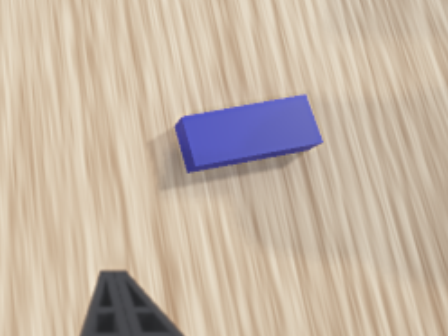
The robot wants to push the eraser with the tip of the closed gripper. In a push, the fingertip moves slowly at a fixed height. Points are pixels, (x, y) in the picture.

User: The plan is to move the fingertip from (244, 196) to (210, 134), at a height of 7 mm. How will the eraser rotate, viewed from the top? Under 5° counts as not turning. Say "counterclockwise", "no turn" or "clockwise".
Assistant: clockwise
